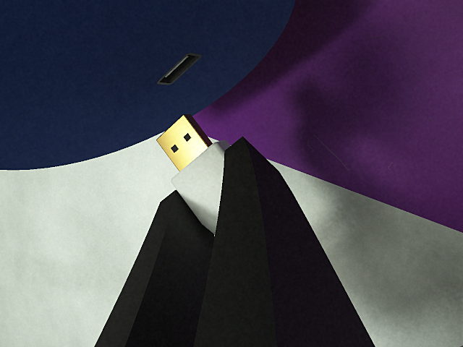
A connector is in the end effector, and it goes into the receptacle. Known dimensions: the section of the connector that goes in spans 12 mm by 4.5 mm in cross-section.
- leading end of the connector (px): (172, 126)
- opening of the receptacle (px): (178, 69)
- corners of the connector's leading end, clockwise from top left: (155, 139), (183, 113), (190, 113), (163, 138)
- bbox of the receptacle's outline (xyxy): [158, 54, 199, 83]
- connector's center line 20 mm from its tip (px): (213, 181)
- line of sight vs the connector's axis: 76 deg
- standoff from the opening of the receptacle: 12.1 mm
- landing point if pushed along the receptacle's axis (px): (154, 91)
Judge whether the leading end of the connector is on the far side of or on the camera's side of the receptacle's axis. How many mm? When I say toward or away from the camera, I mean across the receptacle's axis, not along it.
far side, 5.8 mm
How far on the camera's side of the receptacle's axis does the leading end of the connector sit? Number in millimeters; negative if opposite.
-5.8
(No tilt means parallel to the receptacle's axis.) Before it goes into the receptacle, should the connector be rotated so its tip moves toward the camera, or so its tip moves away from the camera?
It should be rotated so its tip moves away from the camera.
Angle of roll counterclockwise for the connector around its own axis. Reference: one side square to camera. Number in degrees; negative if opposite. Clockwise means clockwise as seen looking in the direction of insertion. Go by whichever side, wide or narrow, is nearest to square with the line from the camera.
25
